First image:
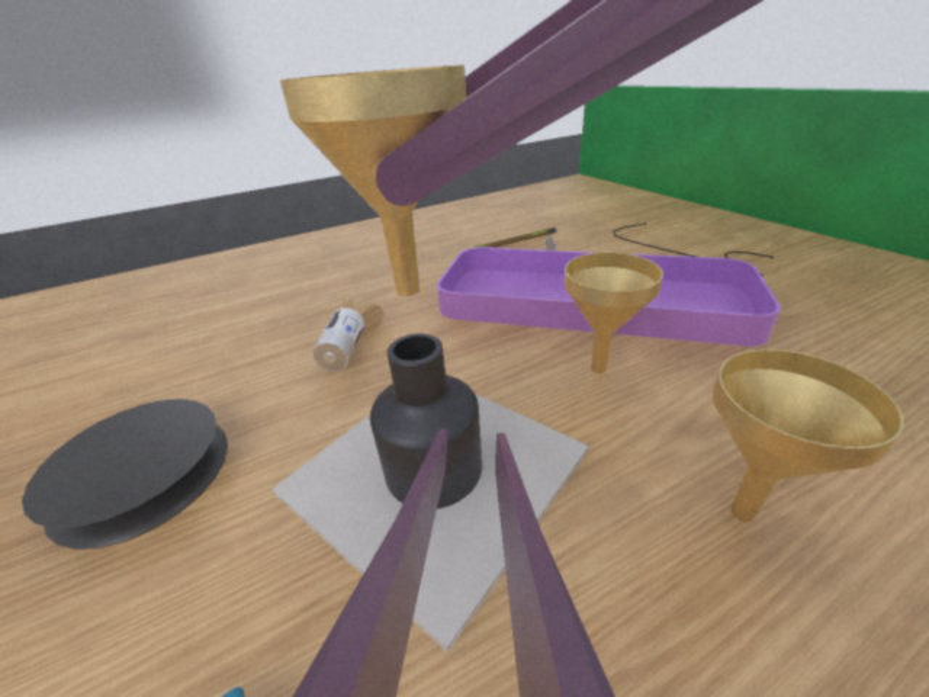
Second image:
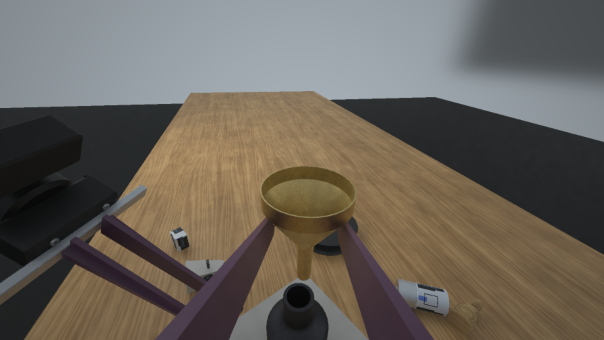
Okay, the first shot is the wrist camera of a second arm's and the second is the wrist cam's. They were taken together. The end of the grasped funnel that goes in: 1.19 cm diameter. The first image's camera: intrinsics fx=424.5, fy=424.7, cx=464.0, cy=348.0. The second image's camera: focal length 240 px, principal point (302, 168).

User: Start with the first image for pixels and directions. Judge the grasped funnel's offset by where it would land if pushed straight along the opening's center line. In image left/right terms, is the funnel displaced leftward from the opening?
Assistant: No

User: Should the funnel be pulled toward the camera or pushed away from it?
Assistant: pulled

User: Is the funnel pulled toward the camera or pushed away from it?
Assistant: pushed
